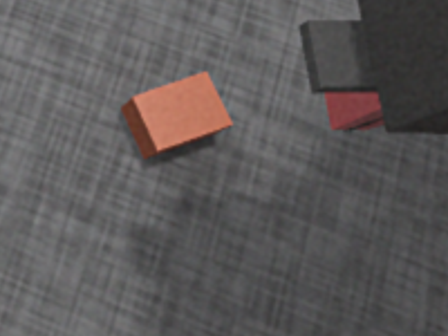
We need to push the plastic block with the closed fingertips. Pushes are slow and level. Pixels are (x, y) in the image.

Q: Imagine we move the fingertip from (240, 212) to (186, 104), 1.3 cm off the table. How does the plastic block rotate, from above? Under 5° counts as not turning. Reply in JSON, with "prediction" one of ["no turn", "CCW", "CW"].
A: {"prediction": "CCW"}
